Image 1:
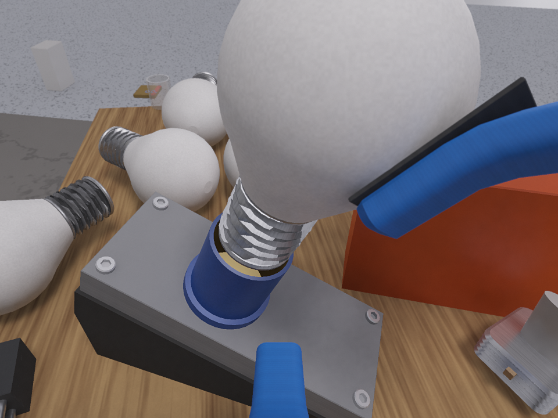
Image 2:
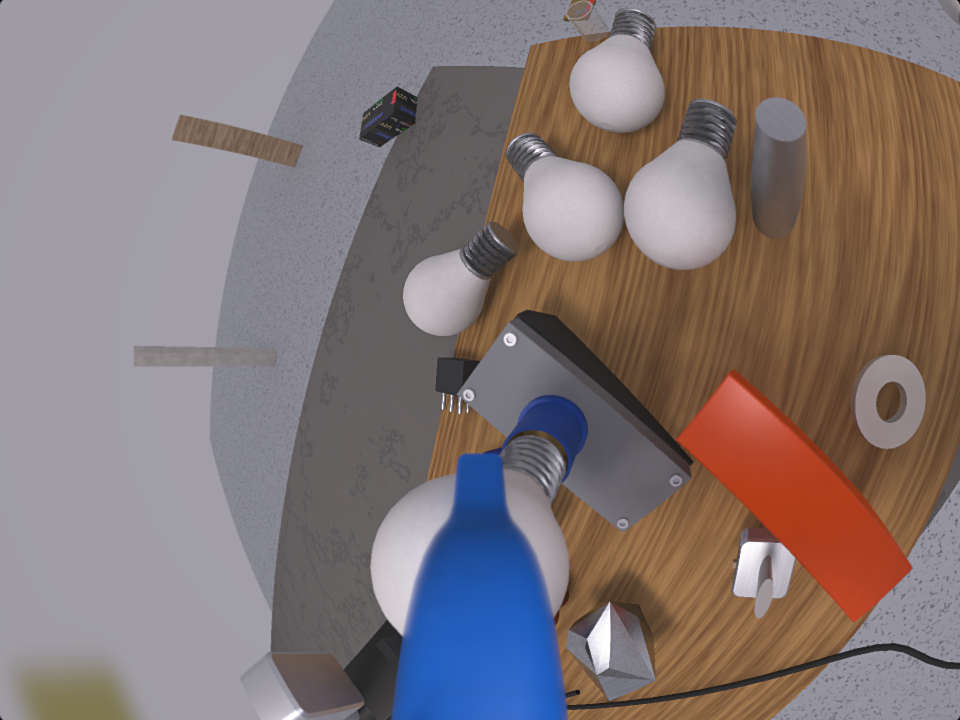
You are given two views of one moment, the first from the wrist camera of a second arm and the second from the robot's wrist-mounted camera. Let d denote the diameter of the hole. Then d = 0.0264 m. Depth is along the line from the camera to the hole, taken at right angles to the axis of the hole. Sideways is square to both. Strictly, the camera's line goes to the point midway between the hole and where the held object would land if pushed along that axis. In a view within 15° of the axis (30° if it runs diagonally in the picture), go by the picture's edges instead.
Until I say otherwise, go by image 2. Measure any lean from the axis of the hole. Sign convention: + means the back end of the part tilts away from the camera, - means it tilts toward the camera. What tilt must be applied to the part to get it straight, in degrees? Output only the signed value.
-2
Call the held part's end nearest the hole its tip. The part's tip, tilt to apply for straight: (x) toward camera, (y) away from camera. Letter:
y
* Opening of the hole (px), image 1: (253, 241)
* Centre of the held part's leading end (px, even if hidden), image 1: (255, 237)
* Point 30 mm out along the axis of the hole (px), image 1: (289, 178)
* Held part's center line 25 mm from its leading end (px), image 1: (284, 187)
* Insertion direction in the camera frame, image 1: [-0.37, 0.64, 0.67]
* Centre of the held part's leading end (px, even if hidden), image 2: (534, 462)
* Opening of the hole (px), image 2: (535, 459)
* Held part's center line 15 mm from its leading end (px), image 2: (521, 483)
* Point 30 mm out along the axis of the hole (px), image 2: (510, 503)
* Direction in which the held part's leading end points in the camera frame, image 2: [0.41, -0.28, 0.87]
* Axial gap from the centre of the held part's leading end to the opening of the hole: 2.3 mm
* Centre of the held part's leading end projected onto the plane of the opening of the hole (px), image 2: (535, 459)
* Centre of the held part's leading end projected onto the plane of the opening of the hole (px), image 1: (253, 241)
